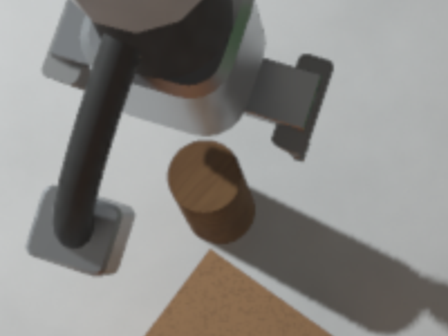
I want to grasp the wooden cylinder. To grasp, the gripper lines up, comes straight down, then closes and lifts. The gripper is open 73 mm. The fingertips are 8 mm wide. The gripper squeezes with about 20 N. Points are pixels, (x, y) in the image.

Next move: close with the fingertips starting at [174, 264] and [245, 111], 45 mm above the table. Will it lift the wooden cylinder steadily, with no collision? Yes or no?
Yes
